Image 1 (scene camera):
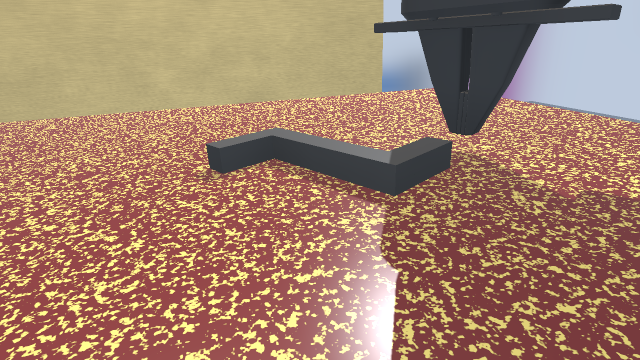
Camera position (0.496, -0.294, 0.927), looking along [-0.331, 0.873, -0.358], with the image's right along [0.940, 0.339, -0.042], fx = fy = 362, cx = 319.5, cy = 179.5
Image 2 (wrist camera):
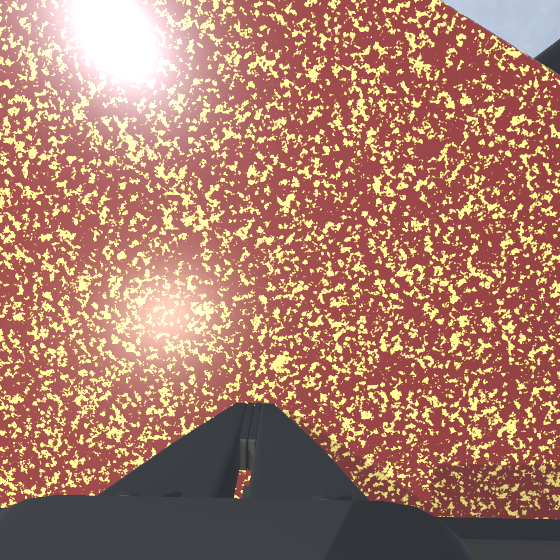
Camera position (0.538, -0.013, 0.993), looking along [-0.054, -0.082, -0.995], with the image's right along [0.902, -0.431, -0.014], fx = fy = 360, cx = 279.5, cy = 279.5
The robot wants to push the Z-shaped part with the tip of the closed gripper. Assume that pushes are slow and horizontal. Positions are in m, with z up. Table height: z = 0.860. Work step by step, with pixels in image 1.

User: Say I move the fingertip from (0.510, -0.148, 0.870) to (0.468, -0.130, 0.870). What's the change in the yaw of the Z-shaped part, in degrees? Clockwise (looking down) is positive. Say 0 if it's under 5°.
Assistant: Center of mass: (324, 155)
Path: (483, 188) to (385, 165)
The line of the push goes through the center of mass.
That leaves almost no lever to turn it.
Answer: 0
